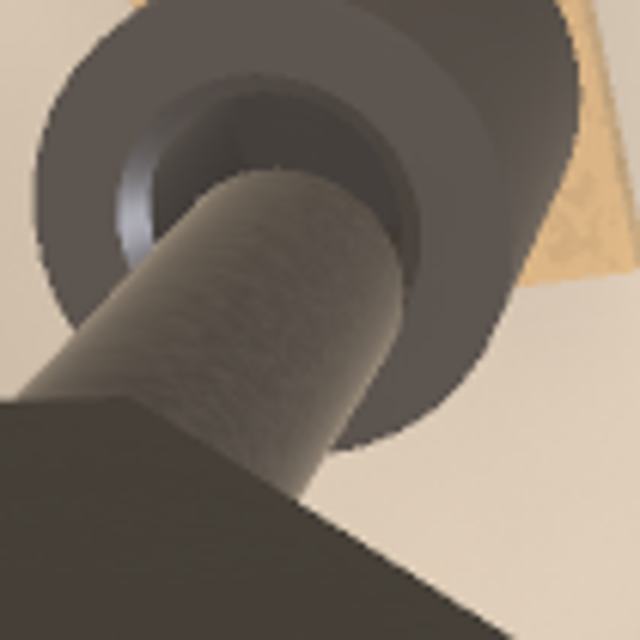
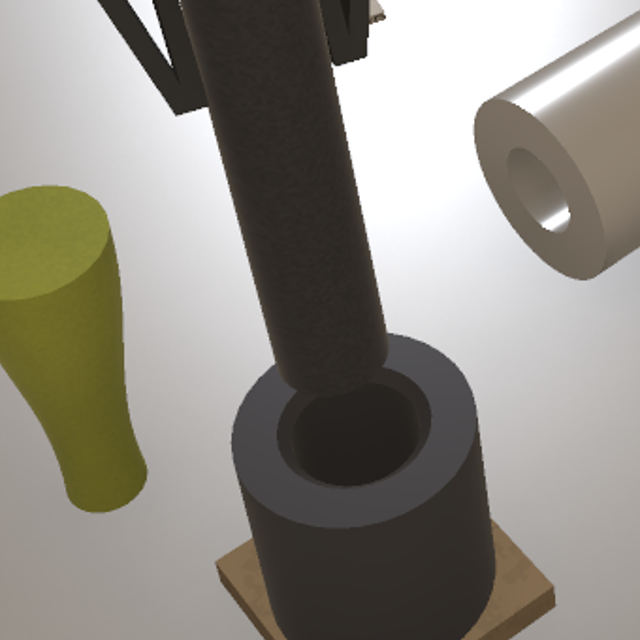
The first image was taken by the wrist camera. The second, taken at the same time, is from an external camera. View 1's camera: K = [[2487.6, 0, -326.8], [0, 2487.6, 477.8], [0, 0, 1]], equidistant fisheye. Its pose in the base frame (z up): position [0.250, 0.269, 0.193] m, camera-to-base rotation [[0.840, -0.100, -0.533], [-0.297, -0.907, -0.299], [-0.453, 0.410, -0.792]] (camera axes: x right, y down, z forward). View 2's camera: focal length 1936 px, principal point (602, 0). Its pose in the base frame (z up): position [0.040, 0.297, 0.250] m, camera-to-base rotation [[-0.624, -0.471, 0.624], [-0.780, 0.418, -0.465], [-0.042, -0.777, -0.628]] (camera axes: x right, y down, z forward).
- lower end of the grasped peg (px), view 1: (284, 286)
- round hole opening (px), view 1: (267, 227)
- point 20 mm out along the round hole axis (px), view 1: (185, 334)
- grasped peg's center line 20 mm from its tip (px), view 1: (198, 401)
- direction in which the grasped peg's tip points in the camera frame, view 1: [0.45, -0.39, 0.80]
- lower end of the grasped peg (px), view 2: (332, 351)
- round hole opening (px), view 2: (354, 425)
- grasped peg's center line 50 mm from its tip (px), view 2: (267, 74)
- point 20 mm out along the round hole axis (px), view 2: (335, 327)
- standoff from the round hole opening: 11.3 mm
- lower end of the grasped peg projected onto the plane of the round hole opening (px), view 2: (343, 405)
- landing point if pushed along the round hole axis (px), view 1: (325, 228)

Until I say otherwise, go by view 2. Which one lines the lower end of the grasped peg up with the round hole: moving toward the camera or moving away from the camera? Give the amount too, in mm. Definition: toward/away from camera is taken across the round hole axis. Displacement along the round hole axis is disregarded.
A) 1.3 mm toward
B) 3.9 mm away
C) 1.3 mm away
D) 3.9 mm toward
D

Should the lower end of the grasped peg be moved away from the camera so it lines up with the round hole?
no

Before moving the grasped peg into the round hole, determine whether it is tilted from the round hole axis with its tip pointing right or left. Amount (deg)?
right, 1°

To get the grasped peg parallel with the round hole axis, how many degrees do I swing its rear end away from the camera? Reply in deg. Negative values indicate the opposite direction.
0

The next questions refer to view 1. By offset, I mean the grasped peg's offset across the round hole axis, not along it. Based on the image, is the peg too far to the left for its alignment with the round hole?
No

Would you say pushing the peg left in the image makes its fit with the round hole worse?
No
